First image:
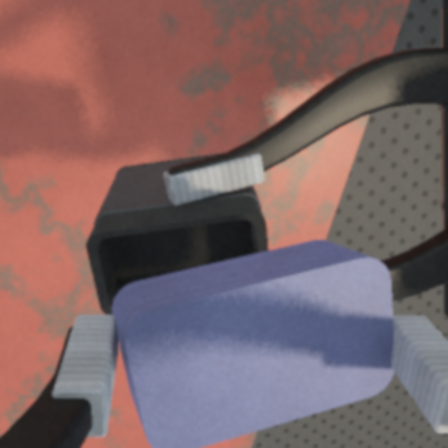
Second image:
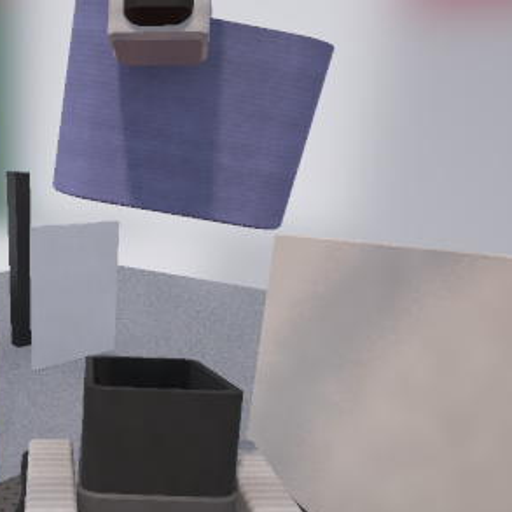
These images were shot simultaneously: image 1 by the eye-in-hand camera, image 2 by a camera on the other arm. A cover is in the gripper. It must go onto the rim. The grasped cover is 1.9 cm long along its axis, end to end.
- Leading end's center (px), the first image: (237, 324)
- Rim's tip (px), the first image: (180, 267)
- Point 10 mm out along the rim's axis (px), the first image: (180, 283)
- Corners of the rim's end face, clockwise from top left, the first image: (83, 235), (265, 211), (272, 298), (102, 319)
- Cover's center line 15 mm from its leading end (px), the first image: (262, 348)
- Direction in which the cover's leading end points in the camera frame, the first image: [-0.26, -0.29, 0.92]
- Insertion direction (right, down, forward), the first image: [-0.02, -0.45, 0.89]
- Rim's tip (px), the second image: (150, 370)
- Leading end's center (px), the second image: (153, 188)
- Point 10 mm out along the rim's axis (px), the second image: (153, 316)
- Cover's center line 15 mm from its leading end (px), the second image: (175, 79)
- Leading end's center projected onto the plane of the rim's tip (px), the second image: (142, 379)
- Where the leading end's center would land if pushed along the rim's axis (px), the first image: (228, 270)

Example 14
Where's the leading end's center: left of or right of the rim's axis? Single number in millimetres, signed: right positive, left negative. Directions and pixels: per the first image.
12.5

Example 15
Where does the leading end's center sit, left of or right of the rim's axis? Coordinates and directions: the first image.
Right

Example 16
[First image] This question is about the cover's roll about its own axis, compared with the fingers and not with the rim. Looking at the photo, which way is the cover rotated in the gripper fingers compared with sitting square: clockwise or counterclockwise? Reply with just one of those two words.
counterclockwise

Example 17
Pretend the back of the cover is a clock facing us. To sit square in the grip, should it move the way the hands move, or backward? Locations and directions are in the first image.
It should move the way the hands move, 11°.

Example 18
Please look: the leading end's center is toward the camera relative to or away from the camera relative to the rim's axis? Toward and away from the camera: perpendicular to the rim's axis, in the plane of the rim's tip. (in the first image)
Away

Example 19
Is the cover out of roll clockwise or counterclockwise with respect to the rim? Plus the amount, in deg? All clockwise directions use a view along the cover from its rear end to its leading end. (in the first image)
Counterclockwise, 1°

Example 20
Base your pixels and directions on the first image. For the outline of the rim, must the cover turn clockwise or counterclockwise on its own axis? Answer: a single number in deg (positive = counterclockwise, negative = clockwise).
-1

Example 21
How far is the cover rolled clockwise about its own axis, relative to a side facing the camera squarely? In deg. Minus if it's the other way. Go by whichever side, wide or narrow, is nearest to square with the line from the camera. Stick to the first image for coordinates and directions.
34

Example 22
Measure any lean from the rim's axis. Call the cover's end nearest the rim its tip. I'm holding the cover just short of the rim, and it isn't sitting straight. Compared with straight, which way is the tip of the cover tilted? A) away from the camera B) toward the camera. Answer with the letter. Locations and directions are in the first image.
A

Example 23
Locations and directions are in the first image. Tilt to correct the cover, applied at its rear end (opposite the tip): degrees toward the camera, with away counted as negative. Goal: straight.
-8°

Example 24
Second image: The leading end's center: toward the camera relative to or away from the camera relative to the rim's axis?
Toward

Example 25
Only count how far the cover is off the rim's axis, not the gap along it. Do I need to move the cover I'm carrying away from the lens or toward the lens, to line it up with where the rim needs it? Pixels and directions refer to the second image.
I need to move it away from the lens.

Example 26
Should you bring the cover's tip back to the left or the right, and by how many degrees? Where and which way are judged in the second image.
The right, 9°

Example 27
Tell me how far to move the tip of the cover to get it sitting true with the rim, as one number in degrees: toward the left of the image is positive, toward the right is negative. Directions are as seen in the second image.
-9°
